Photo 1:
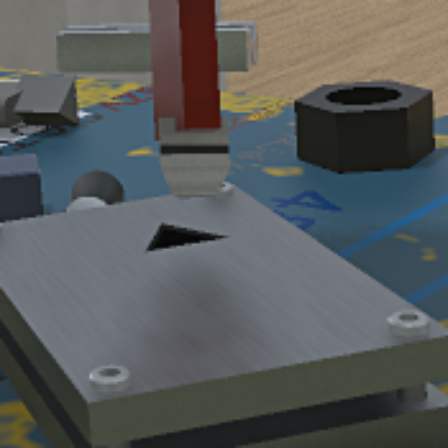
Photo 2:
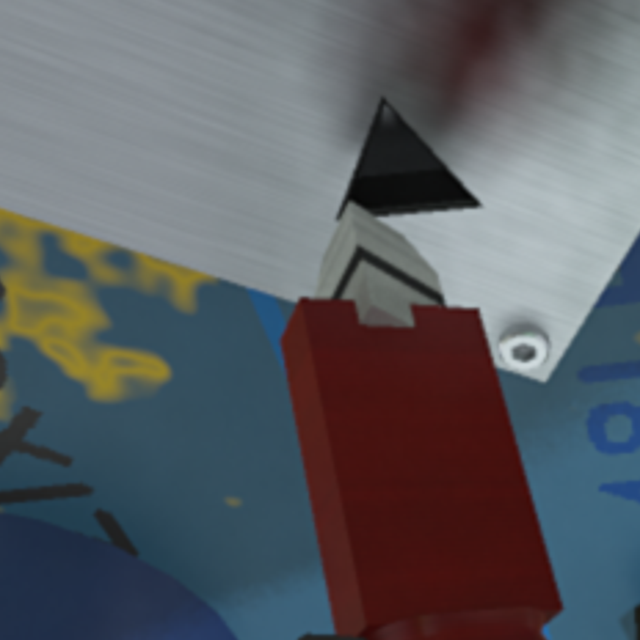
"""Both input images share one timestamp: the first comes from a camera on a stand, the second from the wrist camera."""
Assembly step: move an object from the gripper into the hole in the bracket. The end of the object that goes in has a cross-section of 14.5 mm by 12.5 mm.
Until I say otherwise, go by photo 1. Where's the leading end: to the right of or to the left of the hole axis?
right
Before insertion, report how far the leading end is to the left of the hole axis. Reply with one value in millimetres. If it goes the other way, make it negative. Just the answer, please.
-3.0
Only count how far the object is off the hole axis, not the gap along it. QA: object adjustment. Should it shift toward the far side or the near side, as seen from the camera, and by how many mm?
Far side, 2.5 mm
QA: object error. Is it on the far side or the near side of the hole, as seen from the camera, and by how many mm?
Near side, 2.5 mm
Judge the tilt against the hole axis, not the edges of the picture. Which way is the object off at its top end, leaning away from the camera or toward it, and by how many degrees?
Away from the camera, 22°
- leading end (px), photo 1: (190, 196)
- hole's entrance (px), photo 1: (178, 237)
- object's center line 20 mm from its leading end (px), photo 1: (185, 98)
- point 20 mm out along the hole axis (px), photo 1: (171, 143)
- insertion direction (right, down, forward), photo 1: [0.11, 0.97, 0.23]
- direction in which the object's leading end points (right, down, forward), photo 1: [0.03, 0.99, -0.14]
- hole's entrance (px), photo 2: (400, 177)
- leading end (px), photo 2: (358, 230)
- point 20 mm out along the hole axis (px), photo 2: (384, 288)
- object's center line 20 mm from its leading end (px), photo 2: (394, 383)
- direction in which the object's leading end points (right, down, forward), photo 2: [-0.24, -0.88, 0.42]
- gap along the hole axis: 9.4 mm
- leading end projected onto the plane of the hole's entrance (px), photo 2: (367, 180)
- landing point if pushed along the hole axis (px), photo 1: (193, 240)
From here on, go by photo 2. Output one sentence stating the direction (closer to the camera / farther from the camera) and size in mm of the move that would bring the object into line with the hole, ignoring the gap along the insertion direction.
Move it 1.4 mm closer to the camera.
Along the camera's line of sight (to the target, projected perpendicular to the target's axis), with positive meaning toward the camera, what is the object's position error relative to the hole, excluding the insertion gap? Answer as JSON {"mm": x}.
{"mm": -1.4}
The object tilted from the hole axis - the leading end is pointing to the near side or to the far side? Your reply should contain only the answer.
near side
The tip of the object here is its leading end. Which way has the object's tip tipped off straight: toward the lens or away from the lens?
Toward the lens, by 12°.
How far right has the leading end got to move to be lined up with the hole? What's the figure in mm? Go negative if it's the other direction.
3.6
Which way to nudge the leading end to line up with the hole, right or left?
right
